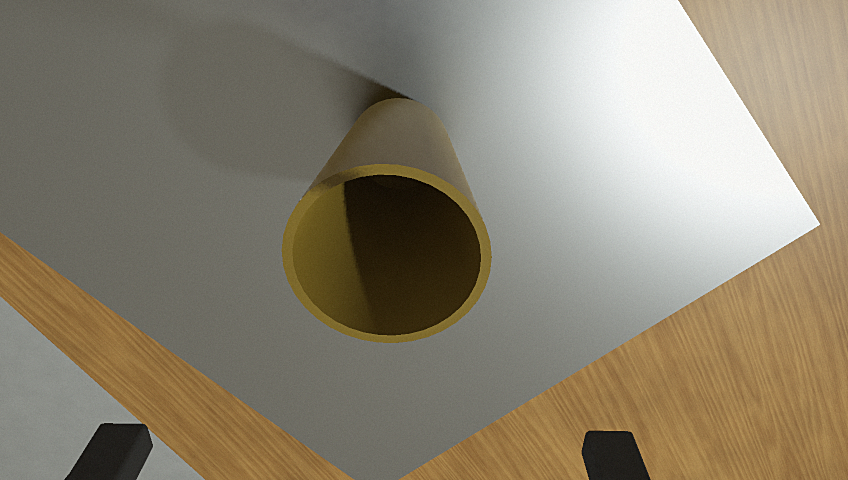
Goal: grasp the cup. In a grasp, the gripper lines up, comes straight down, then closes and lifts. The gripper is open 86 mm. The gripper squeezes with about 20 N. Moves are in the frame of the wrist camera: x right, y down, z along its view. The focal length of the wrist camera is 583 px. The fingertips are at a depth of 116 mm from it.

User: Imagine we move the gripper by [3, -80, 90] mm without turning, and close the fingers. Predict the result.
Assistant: A finger catches its edge, and pushes it aside.
